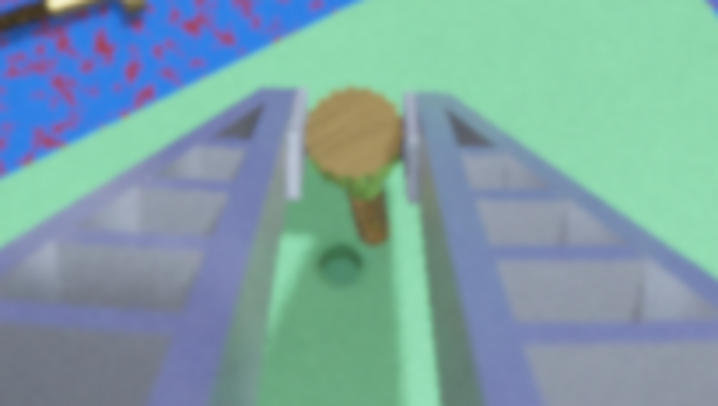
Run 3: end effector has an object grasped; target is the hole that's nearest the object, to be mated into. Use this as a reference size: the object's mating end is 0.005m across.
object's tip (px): (373, 230)
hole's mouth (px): (341, 260)
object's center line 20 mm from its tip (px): (362, 174)
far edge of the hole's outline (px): (342, 240)
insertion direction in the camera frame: [-0.07, 0.56, 0.83]
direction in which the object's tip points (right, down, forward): [0.03, 0.56, 0.83]
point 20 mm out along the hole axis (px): (341, 208)
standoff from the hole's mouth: 2.0 mm
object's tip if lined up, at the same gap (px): (341, 256)
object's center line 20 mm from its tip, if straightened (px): (377, 174)

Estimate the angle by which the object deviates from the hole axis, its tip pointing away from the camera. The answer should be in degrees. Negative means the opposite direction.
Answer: 0

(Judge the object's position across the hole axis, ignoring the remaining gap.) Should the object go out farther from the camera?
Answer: No

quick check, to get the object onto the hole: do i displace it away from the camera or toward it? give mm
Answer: toward the camera, 4.0 mm

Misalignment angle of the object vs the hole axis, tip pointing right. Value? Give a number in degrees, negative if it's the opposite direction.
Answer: +6
